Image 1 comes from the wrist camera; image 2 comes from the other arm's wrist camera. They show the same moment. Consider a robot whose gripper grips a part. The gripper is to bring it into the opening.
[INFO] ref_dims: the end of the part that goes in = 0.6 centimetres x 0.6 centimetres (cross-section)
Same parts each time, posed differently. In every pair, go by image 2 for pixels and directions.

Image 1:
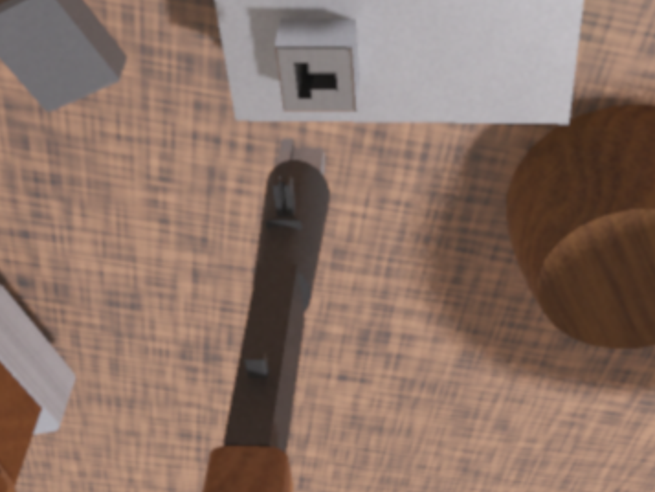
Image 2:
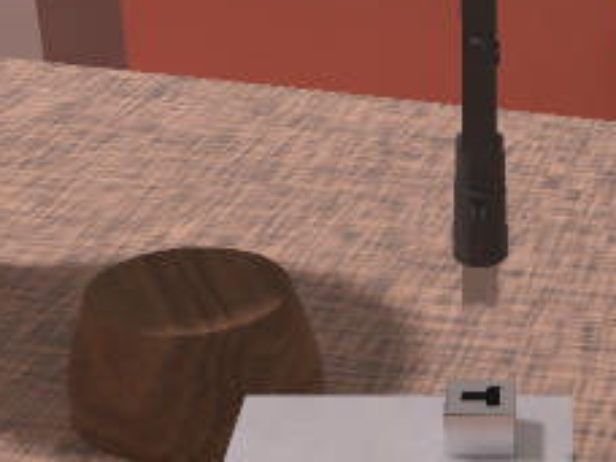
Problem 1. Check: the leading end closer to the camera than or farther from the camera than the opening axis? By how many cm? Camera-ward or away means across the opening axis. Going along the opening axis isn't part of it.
0.00 cm

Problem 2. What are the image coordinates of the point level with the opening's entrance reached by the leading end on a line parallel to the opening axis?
[480, 396]

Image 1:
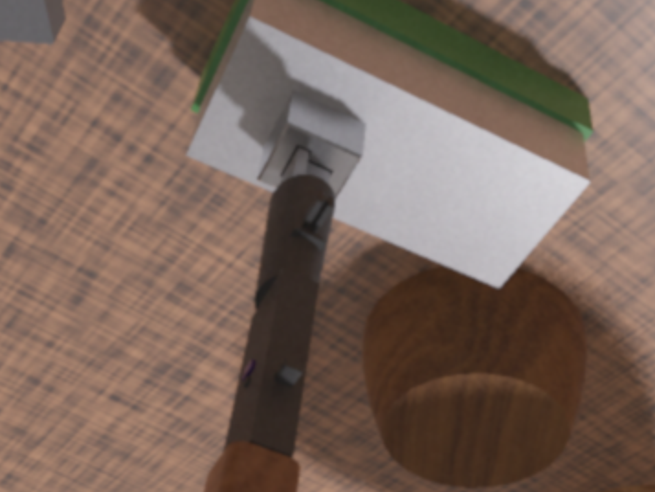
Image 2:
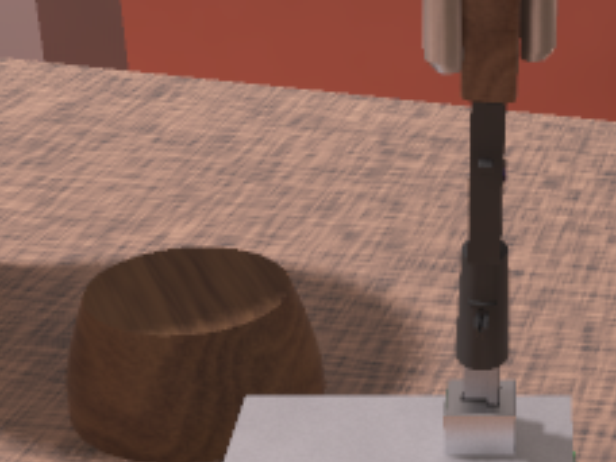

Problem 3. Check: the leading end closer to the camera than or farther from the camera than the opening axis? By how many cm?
closer, 0.02 cm

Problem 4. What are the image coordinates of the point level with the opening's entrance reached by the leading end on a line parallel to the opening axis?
[481, 396]

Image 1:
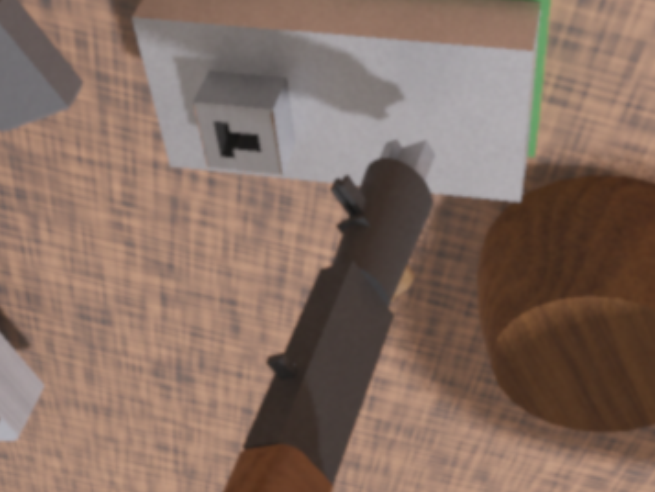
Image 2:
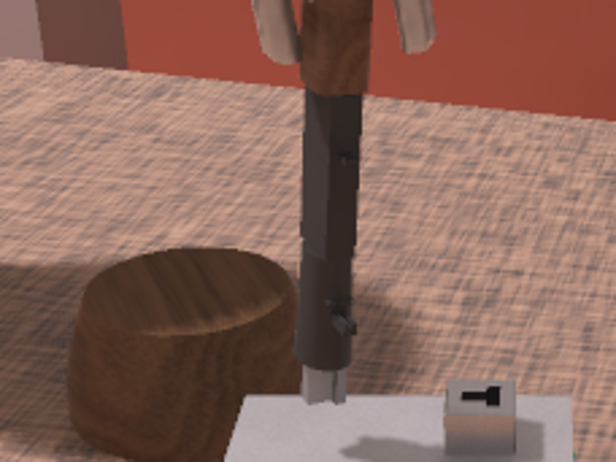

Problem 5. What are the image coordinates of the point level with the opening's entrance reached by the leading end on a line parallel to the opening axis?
[321, 400]
